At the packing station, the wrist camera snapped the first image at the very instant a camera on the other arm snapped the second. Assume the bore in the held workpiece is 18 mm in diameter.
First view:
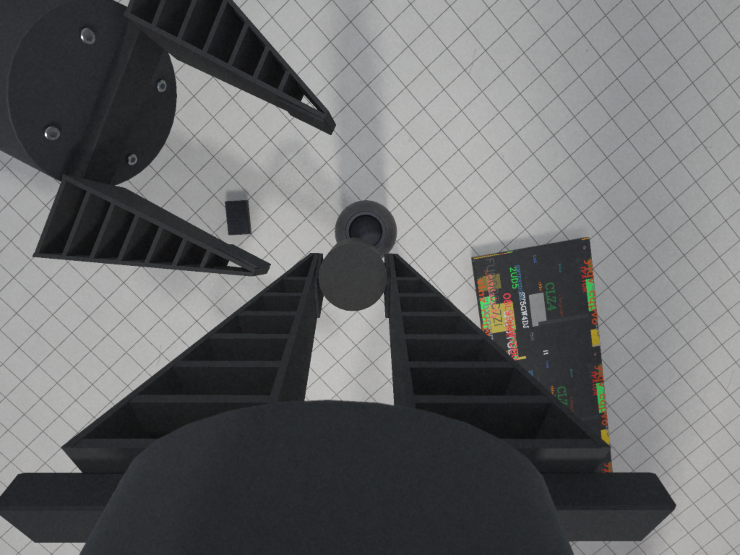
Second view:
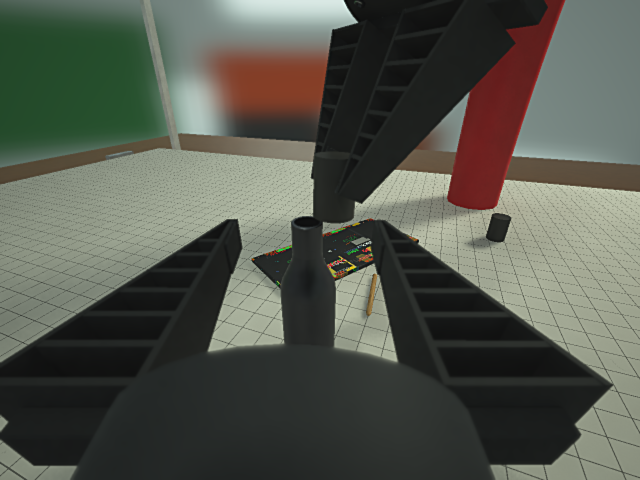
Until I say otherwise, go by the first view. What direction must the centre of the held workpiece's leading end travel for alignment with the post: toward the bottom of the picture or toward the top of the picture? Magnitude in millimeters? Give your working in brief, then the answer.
Leading end at (353, 264), post at (365, 231)
Gap along the axis ≈ 2.6 mm
Pushed straight on, it lands at (354, 263)
Its miss has a component of 32.3 px toward the bottom of the picture
Scale that way ≈ 2.5 px/mm
Offset = 32.3 / 2.5 = 12.9 mm
=> 12.9 mm up

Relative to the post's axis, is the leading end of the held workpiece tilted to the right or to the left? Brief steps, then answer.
Leading end at (353, 264)
30 mm back along its center line: (353, 277)
If it were straight, that would be at (350, 273)
The difference has a component of 2.7 px to the right
At about 3.21 px/mm, that's 2.7 / 3.21 = 0.8 mm
Its top leans asin(0.8 / 30) = 2° that way, so its leading end points to the left
=> Left

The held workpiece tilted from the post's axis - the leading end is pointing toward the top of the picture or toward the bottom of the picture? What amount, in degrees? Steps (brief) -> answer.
Leading end at (353, 264)
30 mm back along its center line: (353, 277)
If it were straight, that would be at (350, 273)
The difference has a component of 4.5 px toward the bottom of the picture
At about 3.19 px/mm, that's 4.5 / 3.19 = 1.4 mm
Its top leans asin(1.4 / 30) = 3° that way, so its leading end points toward the top of the picture
=> 3° up

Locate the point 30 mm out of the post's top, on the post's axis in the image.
(365, 231)

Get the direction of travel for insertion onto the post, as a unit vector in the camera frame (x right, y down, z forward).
[-0.01, -0.12, 0.99]

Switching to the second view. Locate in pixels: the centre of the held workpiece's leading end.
(333, 215)

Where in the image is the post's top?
(306, 221)

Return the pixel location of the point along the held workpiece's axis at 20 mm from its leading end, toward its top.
(335, 177)

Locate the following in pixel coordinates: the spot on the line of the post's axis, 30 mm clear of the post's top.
(305, 163)

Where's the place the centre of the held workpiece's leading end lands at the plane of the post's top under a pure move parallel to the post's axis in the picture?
(333, 220)
